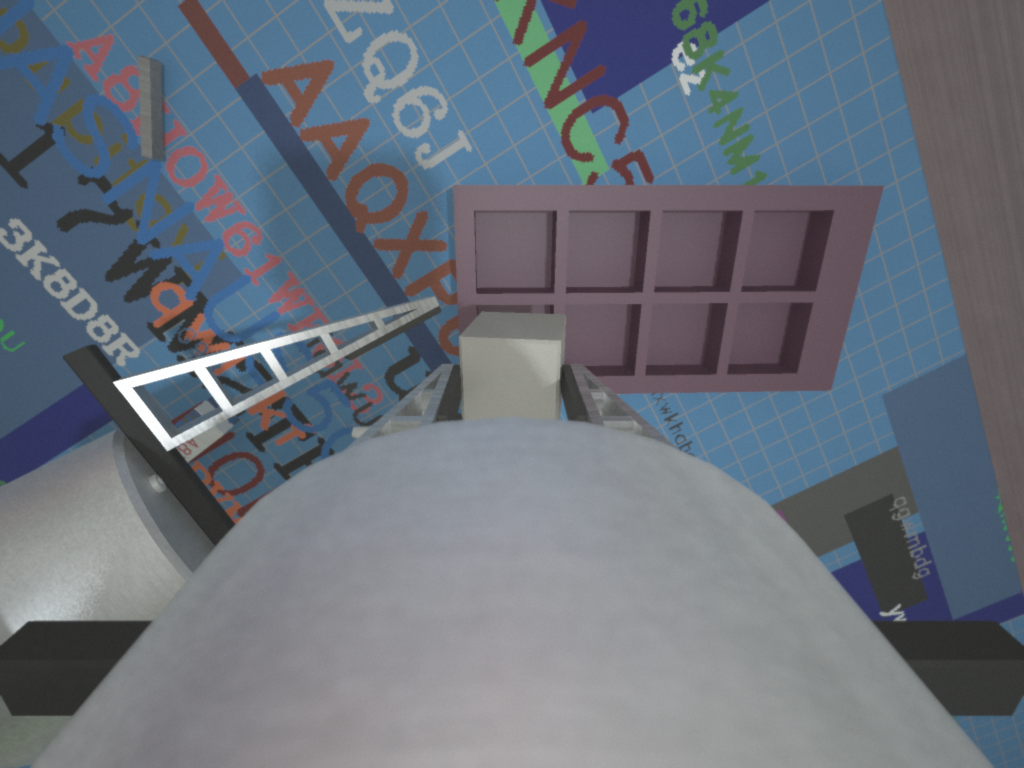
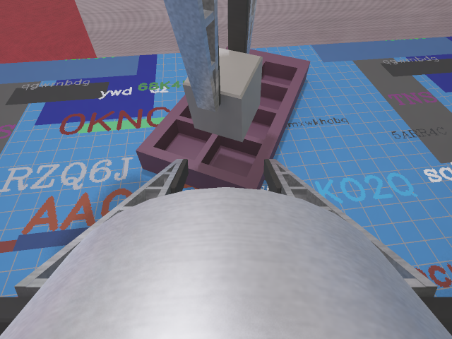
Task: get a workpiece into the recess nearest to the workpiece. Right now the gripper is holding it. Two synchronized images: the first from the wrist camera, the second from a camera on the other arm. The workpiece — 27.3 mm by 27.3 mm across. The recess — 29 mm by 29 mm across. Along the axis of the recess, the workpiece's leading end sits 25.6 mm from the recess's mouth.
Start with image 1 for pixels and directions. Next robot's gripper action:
Tilt the workpiece's back end 10° to the right and 2° further from the camera, pivoting on its leading end. Move the workpiece 2.2 mm to the left and 3.5 mm further from the camera. Then push it straight in.
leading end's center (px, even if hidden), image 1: (523, 352)
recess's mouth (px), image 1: (515, 342)
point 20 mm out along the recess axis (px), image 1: (518, 358)
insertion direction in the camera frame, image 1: [-0.04, -0.36, 0.93]
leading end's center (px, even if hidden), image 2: (227, 117)
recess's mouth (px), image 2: (232, 152)
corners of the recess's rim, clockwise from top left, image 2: (220, 131), (262, 144), (246, 177), (200, 162)
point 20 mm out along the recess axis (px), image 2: (233, 128)
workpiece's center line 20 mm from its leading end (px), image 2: (225, 89)
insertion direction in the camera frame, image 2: [0.00, 0.64, 0.77]
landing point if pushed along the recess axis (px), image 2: (227, 149)
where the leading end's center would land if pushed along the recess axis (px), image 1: (519, 332)

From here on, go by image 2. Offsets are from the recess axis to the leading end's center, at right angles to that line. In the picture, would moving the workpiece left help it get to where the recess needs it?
No

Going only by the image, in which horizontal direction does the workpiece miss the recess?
Leftward
